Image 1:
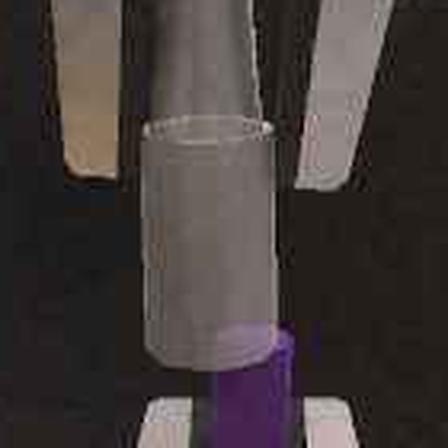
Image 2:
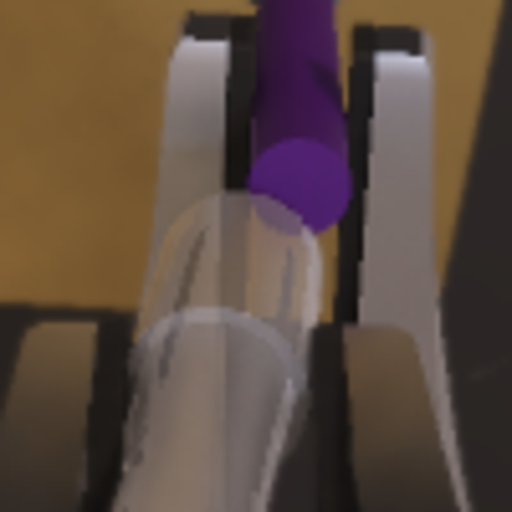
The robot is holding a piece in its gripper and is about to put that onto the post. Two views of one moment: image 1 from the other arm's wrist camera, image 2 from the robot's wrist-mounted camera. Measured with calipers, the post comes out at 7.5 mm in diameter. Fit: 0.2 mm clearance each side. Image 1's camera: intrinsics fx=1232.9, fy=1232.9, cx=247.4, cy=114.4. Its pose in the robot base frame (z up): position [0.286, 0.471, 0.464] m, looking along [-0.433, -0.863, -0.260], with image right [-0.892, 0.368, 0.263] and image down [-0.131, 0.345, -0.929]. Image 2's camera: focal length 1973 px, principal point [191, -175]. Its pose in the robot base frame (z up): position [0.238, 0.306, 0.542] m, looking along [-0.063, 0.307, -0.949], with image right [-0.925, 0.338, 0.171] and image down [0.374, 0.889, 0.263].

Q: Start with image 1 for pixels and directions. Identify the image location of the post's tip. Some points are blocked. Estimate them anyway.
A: [253, 338]

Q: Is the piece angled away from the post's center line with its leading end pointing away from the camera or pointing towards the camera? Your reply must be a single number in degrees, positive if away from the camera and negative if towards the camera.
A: +0.1

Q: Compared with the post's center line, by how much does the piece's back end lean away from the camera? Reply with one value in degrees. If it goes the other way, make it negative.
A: -0.1

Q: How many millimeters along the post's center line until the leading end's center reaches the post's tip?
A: 1 mm

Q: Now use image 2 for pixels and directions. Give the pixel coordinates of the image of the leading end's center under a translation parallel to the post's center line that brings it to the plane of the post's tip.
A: [241, 260]

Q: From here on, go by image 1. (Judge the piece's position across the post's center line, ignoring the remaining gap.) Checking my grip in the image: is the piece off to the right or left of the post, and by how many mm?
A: Left, 4 mm

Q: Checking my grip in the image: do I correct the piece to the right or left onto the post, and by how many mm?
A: Right, 4 mm

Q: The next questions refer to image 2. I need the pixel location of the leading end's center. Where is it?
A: [241, 267]

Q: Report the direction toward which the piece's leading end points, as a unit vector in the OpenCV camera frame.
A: [0.11, -0.18, 0.98]

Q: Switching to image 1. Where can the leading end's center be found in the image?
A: [211, 346]

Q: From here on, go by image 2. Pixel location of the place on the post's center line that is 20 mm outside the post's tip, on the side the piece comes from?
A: [301, 302]

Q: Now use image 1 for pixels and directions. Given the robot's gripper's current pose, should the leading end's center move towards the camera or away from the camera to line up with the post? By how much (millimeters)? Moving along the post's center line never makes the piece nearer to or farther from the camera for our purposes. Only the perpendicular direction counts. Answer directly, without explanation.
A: Away, 6 mm

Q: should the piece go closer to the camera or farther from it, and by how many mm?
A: farther from the camera, 6 mm

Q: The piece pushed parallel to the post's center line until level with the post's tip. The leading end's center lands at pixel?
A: [211, 360]

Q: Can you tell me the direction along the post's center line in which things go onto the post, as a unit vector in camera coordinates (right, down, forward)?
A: [-0.04, 0.98, 0.19]

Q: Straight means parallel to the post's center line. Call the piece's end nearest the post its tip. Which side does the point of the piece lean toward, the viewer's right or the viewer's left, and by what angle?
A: The viewer's right, 3.5°

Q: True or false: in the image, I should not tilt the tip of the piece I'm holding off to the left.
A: False

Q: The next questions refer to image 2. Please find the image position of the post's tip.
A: [299, 188]

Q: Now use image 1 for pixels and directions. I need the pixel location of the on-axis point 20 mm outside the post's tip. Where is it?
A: [263, 134]

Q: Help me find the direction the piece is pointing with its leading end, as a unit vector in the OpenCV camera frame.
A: [0.02, 0.98, 0.19]

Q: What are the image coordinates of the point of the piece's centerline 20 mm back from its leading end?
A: [206, 131]

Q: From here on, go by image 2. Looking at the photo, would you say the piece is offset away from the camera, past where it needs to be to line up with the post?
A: Yes

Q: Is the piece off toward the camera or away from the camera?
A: away from the camera
